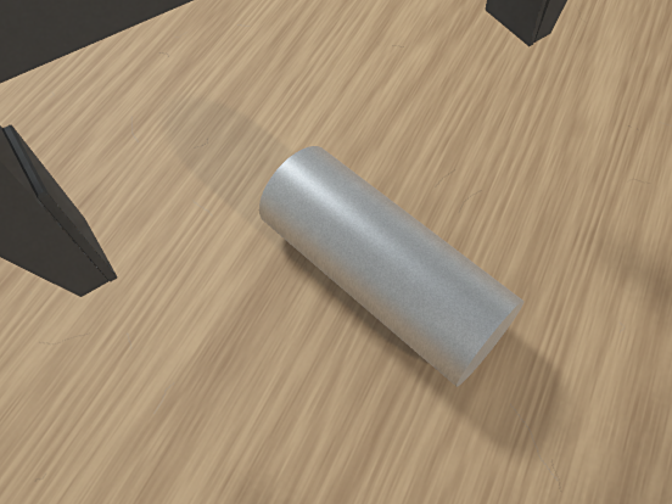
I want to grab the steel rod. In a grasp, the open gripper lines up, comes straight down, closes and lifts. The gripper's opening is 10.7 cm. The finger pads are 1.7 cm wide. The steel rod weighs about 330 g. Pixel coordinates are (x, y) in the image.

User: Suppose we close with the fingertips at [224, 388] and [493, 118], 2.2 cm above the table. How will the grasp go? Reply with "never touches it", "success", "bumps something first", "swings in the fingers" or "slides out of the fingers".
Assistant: slides out of the fingers
